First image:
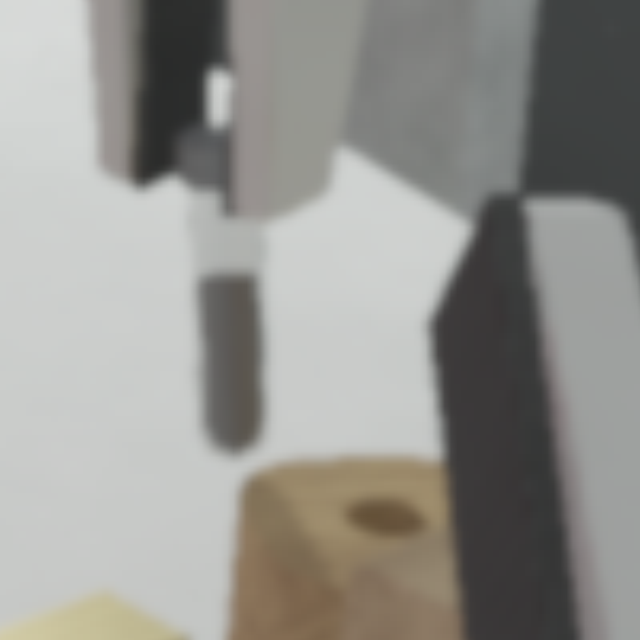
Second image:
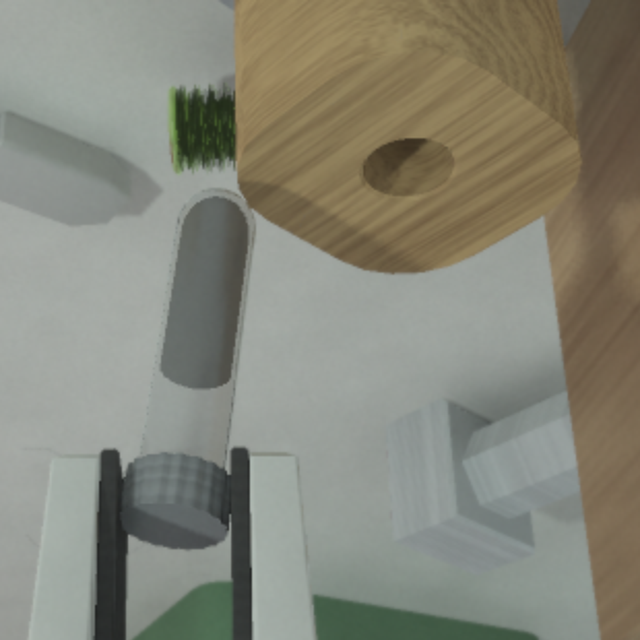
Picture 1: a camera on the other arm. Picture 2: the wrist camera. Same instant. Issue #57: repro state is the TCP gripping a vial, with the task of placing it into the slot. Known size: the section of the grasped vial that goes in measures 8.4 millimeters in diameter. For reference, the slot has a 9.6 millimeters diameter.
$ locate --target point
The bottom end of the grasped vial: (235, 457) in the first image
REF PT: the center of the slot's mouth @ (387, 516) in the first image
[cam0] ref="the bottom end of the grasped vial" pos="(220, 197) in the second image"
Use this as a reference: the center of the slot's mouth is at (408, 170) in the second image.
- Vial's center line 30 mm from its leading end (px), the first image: (225, 209)
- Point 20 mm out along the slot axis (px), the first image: (405, 355)
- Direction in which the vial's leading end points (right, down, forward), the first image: [0.09, 0.95, 0.31]
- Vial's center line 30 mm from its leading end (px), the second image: (184, 446)
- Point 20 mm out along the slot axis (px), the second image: (422, 331)
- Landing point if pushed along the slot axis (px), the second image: (220, 184)
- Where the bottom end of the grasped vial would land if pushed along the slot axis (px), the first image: (234, 470)
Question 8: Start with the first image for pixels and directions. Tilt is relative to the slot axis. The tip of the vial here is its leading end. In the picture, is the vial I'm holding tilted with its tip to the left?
No
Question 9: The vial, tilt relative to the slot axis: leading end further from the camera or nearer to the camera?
Nearer
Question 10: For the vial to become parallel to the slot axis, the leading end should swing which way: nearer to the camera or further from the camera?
Further
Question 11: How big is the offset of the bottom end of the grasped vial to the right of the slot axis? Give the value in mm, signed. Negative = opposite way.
-18.2
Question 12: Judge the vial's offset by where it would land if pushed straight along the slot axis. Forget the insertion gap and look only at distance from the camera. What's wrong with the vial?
Too far from the camera.
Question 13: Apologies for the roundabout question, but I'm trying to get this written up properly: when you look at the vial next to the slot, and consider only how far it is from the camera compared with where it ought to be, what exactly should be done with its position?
Move it closer to the camera
